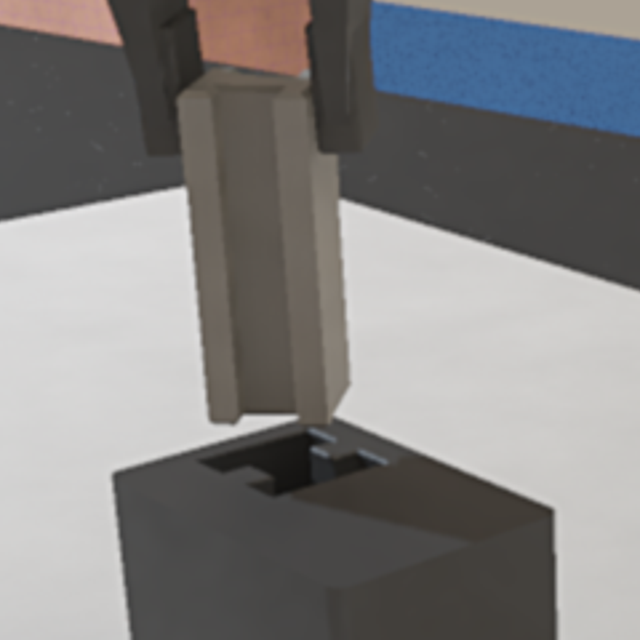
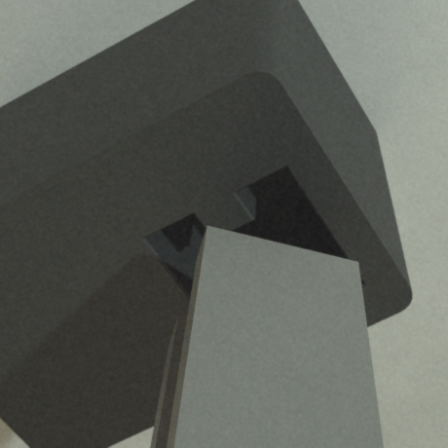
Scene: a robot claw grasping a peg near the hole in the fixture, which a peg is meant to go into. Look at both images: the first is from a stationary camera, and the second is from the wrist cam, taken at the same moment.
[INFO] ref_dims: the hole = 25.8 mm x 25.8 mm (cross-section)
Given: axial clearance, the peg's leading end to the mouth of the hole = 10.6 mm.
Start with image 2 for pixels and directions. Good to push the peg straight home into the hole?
Not yet. Roll the peg 43° clockwise, as seen from its tail end. Then push it straight in.

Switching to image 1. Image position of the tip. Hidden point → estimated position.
(281, 408)

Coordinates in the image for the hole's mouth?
(291, 461)

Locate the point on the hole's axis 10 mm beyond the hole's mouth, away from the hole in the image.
(288, 412)

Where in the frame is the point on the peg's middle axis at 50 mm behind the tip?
(261, 148)

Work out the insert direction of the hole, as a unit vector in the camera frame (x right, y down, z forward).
[-0.01, 0.91, 0.41]

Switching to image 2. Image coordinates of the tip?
(262, 300)

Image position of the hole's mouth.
(256, 262)

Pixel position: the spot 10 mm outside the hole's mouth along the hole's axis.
(254, 303)

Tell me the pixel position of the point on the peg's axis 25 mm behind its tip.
(257, 434)

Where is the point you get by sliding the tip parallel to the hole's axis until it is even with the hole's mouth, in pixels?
(263, 257)

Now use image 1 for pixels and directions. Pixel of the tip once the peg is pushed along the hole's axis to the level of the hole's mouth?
(285, 459)

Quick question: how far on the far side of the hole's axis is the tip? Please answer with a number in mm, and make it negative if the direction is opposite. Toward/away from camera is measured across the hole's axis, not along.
1.1
